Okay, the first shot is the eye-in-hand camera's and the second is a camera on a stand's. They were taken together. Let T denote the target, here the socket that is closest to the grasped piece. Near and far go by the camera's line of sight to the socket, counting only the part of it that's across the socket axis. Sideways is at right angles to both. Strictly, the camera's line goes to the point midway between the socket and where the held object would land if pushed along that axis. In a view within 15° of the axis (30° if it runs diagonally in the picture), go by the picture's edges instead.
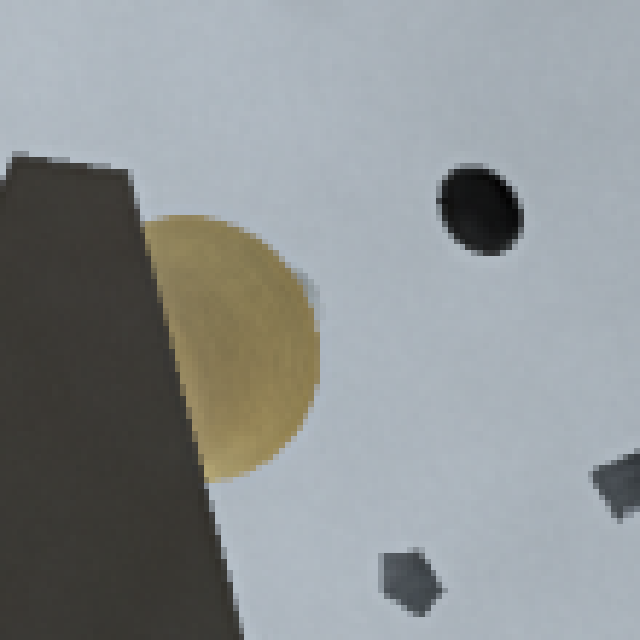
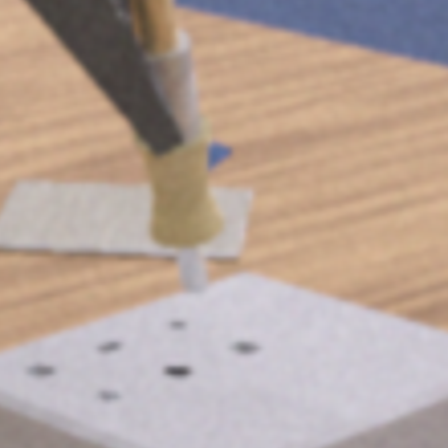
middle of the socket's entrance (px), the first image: (480, 210)
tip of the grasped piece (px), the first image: (280, 307)
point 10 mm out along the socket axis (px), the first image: (365, 293)
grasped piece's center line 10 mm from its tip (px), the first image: (199, 346)
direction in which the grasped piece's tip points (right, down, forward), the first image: [0.40, -0.20, 0.89]
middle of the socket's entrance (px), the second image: (178, 371)
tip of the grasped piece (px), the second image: (195, 286)
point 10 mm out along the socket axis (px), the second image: (180, 308)
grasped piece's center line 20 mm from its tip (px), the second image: (178, 175)
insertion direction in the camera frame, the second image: [0.04, 0.93, 0.36]
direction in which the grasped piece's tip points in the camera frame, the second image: [0.24, 0.77, 0.59]
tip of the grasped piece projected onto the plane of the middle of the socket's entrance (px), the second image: (192, 371)
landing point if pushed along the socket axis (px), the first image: (439, 195)

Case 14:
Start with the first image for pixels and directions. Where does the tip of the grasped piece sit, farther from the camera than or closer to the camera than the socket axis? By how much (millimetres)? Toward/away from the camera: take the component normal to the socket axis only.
1.4 mm farther

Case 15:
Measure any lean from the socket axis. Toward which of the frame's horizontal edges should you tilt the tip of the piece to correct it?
Toward the top edge

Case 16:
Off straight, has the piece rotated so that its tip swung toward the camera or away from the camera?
Away from the camera
